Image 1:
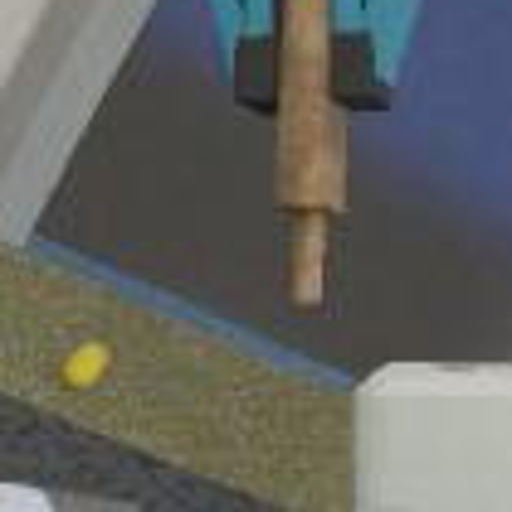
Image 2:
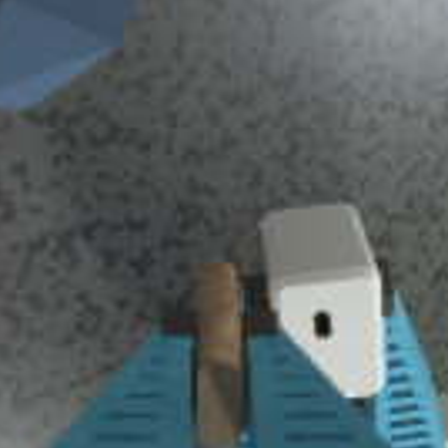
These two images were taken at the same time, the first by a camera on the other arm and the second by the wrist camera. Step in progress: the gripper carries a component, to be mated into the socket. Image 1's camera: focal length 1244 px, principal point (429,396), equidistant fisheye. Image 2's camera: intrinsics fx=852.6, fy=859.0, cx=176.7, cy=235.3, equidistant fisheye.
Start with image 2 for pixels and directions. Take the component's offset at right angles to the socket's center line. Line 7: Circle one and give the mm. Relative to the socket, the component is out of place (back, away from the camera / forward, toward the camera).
Forward, toward the camera, 19 mm
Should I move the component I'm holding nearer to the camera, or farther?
I should move it farther.
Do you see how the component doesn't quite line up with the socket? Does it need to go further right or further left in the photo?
It needs to go further right.
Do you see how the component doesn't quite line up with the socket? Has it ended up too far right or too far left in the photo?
It's ended up too far left.
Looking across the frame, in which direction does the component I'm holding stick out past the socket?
To the left.
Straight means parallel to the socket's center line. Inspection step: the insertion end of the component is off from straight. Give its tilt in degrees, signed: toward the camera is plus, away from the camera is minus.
-2.6°
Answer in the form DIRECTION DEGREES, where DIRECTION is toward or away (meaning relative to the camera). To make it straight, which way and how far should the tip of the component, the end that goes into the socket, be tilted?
toward 2.6
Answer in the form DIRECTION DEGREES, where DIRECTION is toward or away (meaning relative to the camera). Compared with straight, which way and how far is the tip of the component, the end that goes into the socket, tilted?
away 2.6
